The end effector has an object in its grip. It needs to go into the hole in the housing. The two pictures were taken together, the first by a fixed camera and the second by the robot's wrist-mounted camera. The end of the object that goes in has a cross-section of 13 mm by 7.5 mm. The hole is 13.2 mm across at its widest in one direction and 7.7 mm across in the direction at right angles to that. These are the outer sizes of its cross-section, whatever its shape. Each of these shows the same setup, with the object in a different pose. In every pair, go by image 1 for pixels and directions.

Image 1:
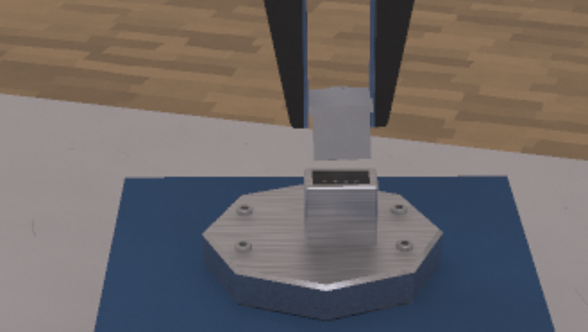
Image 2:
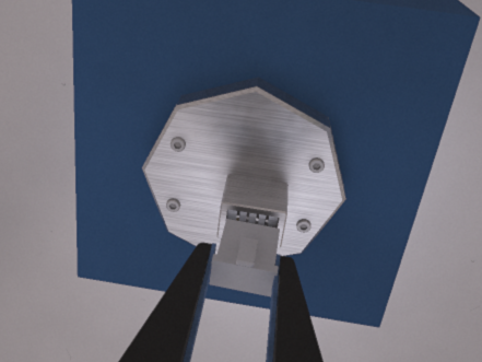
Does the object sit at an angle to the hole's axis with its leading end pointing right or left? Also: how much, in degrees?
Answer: right, 2 degrees
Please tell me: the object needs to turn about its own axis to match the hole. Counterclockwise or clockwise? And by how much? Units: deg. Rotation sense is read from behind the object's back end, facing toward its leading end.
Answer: 0 degrees
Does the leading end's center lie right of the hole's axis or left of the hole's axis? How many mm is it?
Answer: right, 0.2 mm
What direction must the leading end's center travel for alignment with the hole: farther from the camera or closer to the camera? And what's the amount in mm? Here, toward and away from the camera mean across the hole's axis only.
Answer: closer, 1.6 mm
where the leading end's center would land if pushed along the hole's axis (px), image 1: [341, 174]

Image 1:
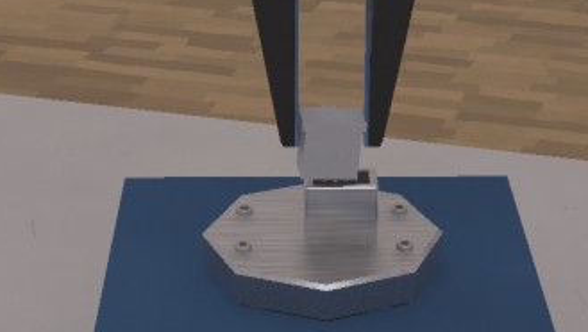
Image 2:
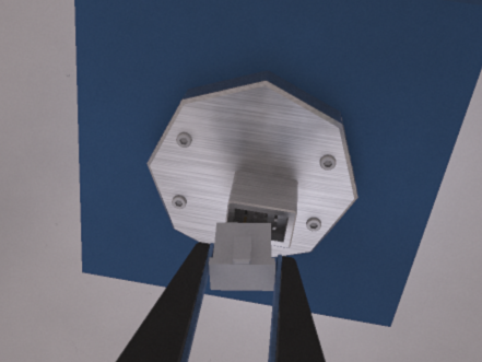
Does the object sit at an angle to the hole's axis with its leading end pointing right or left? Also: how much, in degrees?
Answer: left, 5 degrees
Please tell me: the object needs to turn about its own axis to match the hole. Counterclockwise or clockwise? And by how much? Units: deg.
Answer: clockwise, 8 degrees
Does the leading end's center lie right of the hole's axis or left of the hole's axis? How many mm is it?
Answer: left, 3.4 mm
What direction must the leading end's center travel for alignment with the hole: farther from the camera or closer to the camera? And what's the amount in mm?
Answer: farther, 1.9 mm
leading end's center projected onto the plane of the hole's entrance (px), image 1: [326, 180]
